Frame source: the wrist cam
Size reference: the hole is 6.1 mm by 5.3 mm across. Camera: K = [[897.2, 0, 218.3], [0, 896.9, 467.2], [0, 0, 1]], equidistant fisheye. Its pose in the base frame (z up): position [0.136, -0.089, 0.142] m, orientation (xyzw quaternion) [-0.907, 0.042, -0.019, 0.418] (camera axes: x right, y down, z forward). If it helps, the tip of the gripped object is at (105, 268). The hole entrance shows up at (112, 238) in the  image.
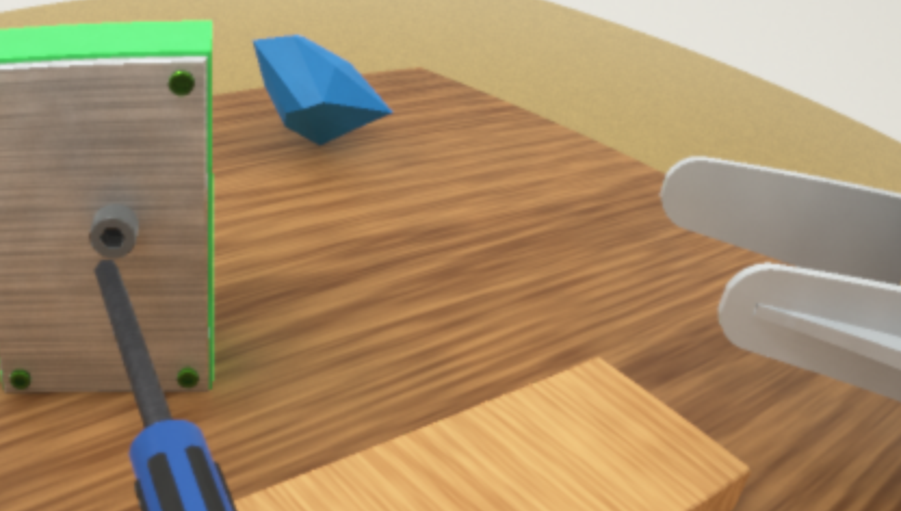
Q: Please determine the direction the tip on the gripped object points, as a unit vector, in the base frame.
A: [-0.19, 0.97, 0.13]
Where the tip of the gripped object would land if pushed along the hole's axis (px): (111, 244)

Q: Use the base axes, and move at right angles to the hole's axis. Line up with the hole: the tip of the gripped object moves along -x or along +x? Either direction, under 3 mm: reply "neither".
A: neither
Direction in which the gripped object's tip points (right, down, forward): [-0.28, -0.71, 0.64]
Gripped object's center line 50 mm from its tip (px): (157, 421)

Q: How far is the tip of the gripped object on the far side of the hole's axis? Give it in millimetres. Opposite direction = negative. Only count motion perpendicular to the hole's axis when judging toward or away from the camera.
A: 1

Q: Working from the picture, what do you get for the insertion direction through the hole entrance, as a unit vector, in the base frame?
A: [0.09, 1.00, 0.00]
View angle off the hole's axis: 26.6°

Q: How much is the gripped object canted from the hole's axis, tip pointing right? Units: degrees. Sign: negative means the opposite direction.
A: -17.6

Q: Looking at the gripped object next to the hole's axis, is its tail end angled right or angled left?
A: Right

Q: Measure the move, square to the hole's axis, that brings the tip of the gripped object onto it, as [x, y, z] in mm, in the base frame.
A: [0.4, 0.0, 1.4]
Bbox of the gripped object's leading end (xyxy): [94, 258, 117, 277]

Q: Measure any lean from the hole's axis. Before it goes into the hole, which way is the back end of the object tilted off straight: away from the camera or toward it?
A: The back end is tilted 2.9° away from the camera.
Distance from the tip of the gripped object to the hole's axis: 1 mm
